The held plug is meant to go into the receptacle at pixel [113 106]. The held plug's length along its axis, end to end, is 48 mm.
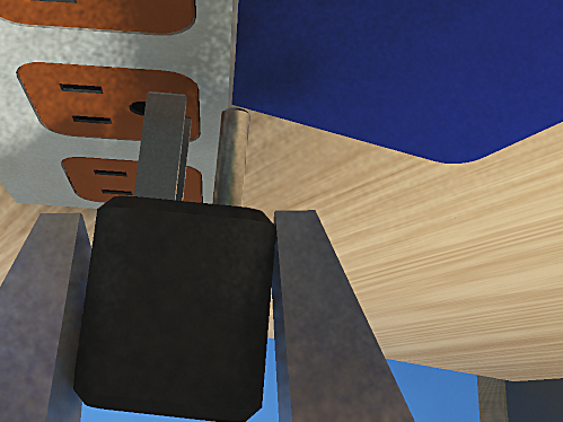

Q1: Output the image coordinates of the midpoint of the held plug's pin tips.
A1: [201, 108]

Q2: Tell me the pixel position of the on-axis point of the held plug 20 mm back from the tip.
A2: [188, 226]

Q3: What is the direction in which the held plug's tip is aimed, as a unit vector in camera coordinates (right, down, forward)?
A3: [0.10, -0.97, 0.24]

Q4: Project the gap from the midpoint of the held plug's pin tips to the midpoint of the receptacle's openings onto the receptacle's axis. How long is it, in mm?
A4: 5.5 mm

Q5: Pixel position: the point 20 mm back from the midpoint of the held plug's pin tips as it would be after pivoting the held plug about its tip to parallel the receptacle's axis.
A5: [190, 221]

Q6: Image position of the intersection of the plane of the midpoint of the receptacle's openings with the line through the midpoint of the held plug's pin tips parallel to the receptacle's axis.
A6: [203, 79]

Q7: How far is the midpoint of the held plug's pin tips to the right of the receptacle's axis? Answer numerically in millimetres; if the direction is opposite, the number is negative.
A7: +15.3

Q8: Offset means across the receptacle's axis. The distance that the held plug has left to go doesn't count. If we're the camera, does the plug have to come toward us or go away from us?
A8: away from us

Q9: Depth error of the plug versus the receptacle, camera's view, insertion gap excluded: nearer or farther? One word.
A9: nearer

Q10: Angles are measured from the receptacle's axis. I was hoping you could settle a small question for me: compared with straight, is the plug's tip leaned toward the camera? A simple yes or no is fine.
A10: Yes

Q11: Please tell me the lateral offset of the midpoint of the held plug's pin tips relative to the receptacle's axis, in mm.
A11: 21.4
